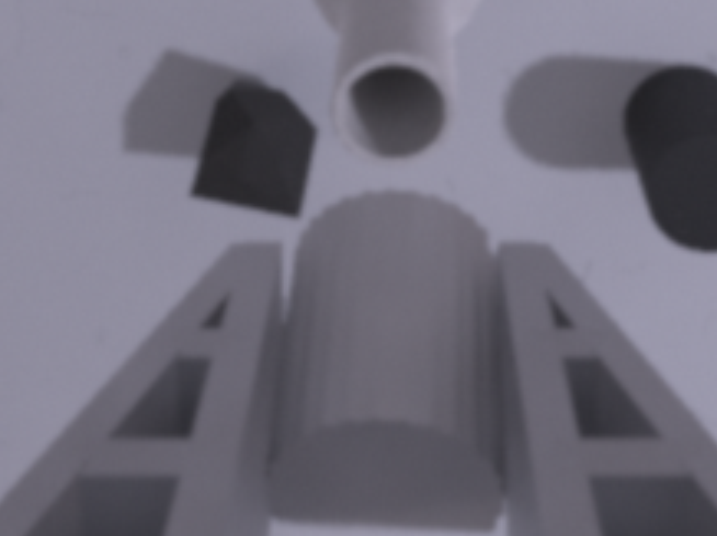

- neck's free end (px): [394, 111]
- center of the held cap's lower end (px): [396, 263]
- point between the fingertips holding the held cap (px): [390, 310]
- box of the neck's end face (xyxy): [330, 53, 457, 168]
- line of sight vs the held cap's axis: 47.7°
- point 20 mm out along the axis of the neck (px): [392, 230]
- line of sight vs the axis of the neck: 27.3°
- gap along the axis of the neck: 18.2 mm
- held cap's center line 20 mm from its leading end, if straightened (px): [394, 435]
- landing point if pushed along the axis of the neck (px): [397, 151]
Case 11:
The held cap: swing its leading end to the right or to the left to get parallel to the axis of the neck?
left
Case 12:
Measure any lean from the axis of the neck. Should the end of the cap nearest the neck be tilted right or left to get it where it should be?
left
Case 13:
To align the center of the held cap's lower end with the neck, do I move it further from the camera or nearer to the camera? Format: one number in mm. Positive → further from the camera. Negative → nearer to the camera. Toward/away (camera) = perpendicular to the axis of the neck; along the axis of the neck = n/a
-4.1
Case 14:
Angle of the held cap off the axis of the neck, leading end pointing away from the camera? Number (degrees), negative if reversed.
-14.4
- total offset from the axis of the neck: 4.1 mm
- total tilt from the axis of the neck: 14.5°
